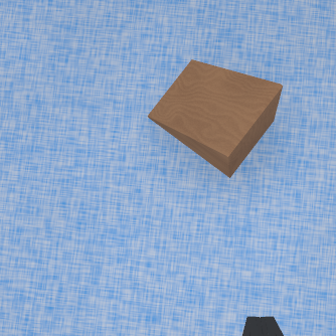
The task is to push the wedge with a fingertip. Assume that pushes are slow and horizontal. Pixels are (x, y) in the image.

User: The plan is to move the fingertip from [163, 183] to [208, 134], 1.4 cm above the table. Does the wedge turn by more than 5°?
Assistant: No
